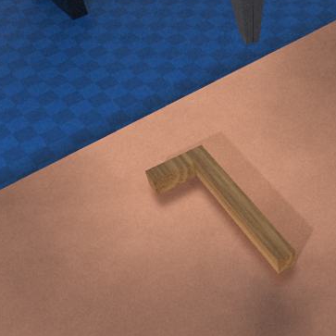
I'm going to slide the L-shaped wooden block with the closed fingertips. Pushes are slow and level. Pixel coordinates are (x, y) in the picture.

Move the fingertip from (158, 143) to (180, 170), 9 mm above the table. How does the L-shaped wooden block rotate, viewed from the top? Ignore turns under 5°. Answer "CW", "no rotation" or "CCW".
no rotation
